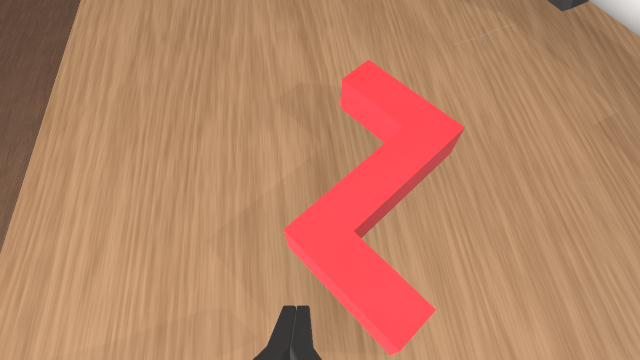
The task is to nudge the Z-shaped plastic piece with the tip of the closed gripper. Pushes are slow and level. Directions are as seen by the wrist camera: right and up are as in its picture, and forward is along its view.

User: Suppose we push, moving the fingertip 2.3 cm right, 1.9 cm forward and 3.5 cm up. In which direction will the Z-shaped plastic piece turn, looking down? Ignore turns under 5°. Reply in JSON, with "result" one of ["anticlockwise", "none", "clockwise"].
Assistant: {"result": "none"}
